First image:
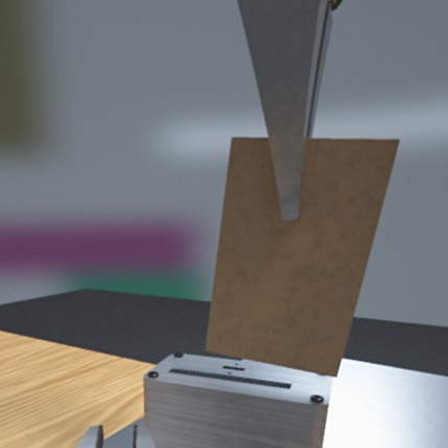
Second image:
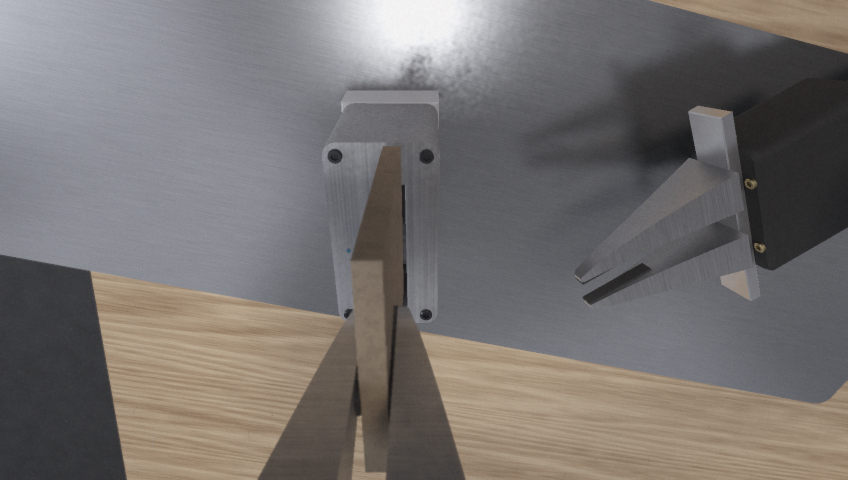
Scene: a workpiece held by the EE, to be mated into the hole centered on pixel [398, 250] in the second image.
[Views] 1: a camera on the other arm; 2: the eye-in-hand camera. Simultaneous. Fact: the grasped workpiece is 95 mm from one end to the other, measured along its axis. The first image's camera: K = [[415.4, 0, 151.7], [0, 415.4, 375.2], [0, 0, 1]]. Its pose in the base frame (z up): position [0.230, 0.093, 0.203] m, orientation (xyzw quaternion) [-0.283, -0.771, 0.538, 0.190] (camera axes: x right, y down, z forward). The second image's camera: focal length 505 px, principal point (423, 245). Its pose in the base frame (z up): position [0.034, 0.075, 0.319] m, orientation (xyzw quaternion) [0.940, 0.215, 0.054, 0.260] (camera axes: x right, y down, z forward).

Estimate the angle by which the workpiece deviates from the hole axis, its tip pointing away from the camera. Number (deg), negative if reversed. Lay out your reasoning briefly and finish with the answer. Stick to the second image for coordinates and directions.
Tip at (393, 222)
50 mm back along its center line: (385, 283)
If it were straight, that would be at (384, 295)
The difference has a component of 11.6 px closer to the camera
At about 2.53 px/mm, that's 11.6 / 2.53 = 4.6 mm
Its tail end leans asin(4.6 / 50) = 5° that way, so its tip points farther from the camera
So: 5
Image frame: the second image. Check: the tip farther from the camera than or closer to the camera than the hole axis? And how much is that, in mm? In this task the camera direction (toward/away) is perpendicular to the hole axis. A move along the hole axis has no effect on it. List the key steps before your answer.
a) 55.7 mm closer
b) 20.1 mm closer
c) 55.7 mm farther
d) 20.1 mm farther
The second image: tip at (393, 222), hole at (398, 250)
The first image: tip at (268, 361), hole at (226, 377)
Let g be the gap along the axis, d the offset away from the second image's camera, and s the offset to the right in the second image
s ≈ -3.2 mm
In the second image it looks -11.4 mm out along the axis: 0.52 g + 0.85 d + 0.01 s = -11.4
In the first image it looks 8.8 mm out along the axis: 0.94 g + 0.13 d - 0.33 s = 8.8
Solving: g = 11.0 mm, d = -20.1 mm
So: b
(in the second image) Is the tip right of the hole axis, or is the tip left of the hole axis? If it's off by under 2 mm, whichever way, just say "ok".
Left
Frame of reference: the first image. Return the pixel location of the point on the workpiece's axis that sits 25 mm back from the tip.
(278, 311)
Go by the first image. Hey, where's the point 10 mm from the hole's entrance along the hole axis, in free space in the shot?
(227, 359)
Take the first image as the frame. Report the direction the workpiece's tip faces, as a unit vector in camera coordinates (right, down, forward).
[-0.07, 0.92, 0.39]
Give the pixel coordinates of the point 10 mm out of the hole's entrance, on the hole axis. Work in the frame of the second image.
(397, 262)
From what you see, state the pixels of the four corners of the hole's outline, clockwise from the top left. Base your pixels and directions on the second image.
(387, 185), (404, 185), (407, 307), (392, 307)
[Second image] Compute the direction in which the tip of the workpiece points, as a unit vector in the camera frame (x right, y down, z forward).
[0.00, -0.43, 0.90]
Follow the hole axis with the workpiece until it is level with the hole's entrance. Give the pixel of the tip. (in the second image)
(395, 209)
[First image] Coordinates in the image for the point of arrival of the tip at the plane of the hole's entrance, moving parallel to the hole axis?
(266, 382)
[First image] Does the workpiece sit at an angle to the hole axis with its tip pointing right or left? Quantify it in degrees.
5° left
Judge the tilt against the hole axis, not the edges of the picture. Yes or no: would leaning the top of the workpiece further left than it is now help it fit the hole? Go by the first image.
yes
